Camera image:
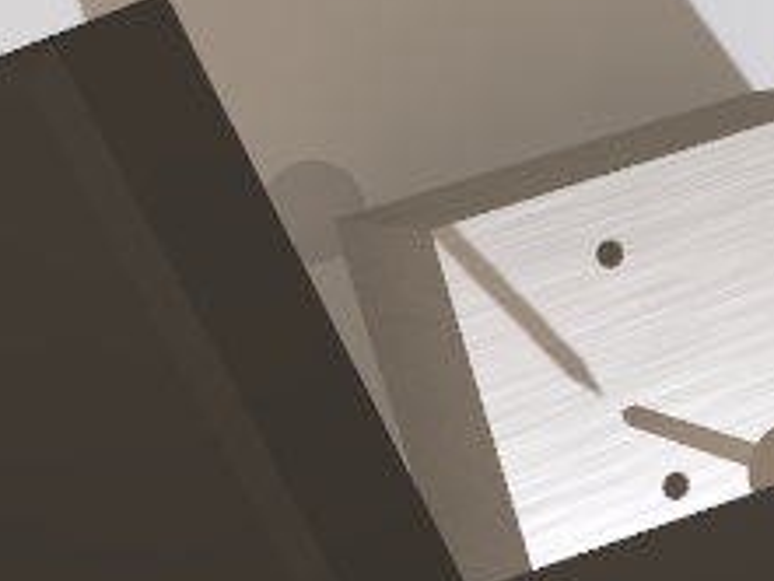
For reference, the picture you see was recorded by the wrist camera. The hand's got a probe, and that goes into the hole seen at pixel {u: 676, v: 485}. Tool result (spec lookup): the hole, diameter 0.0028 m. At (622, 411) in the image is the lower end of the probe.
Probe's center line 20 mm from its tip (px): (697, 437)
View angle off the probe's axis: 22 degrees
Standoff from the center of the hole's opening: 2 mm
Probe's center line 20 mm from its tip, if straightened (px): (704, 434)
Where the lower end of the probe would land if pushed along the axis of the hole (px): (615, 410)
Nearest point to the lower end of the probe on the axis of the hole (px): (683, 488)

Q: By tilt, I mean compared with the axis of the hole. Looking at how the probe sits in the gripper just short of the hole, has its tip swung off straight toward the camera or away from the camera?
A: Its tip has swung 2° away from the camera.

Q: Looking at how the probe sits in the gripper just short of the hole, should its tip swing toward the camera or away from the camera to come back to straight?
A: Its tip should swing 2° toward the camera.

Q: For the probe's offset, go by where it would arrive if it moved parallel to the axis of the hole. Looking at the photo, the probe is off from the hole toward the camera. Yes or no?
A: Yes
